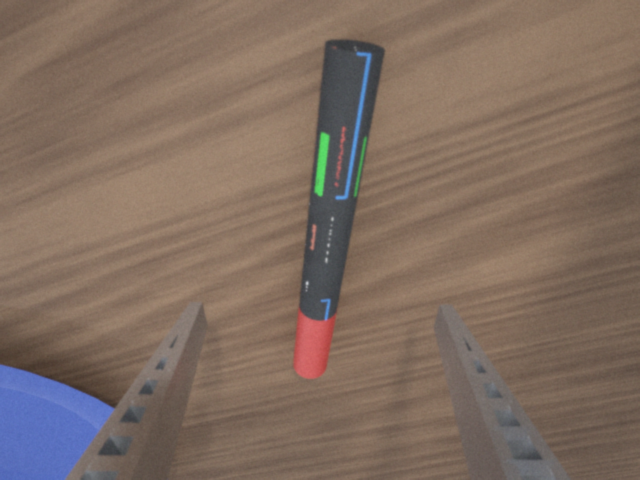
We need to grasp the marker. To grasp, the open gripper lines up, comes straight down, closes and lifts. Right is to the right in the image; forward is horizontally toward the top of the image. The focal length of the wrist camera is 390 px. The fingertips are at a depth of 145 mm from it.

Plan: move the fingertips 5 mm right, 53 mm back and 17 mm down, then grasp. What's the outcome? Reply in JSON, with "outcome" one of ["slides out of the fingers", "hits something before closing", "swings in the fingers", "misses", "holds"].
{"outcome": "holds"}
